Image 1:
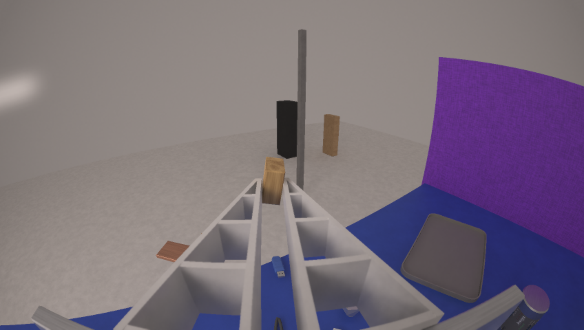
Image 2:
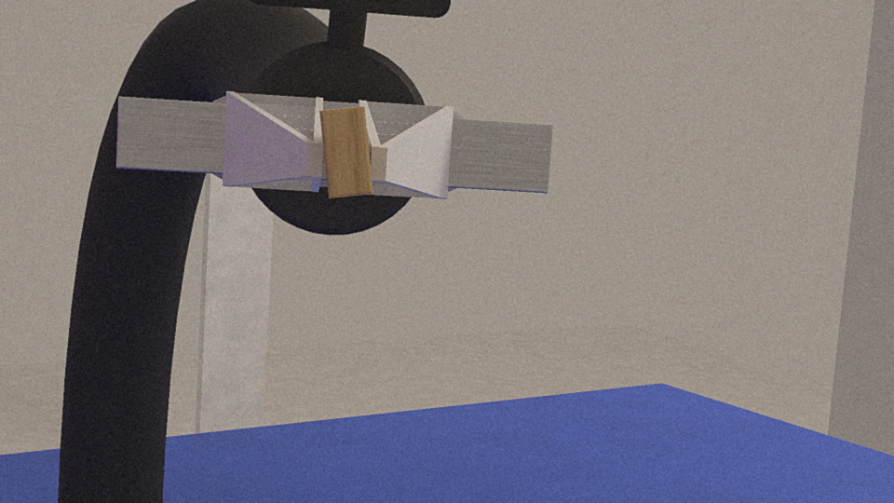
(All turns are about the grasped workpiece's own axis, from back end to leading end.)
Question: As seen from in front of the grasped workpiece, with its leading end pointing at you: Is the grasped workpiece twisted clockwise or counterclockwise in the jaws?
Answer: Counterclockwise
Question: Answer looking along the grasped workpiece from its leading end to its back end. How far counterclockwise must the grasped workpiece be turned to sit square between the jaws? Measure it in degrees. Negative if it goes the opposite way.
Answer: -9
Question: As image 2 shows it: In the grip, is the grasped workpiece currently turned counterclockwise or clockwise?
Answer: Counterclockwise
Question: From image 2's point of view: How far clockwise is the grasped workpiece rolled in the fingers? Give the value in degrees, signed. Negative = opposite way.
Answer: -9
